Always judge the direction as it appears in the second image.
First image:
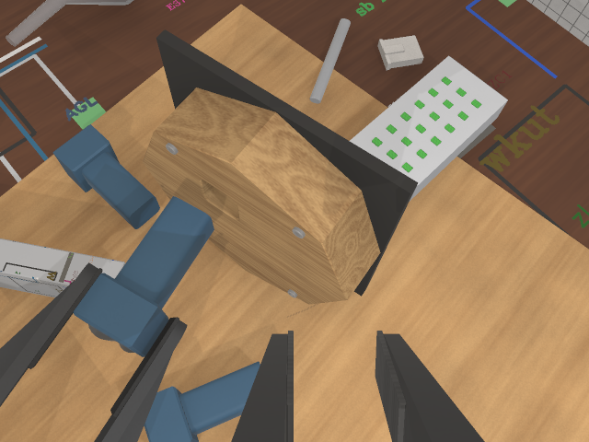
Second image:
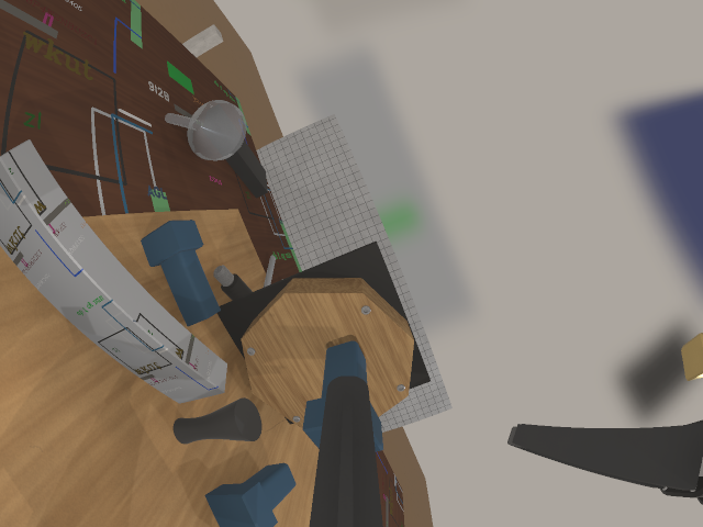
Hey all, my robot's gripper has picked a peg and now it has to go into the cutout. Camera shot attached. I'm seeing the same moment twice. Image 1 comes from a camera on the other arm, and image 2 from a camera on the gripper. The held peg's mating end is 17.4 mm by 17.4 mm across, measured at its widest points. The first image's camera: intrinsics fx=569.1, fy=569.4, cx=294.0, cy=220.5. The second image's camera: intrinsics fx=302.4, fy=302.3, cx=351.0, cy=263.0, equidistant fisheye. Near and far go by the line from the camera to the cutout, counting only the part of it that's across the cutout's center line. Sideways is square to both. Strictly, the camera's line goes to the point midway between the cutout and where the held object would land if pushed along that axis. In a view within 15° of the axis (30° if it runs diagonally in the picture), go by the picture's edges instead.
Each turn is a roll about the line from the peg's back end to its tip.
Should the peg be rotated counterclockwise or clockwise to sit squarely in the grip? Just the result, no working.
Clockwise
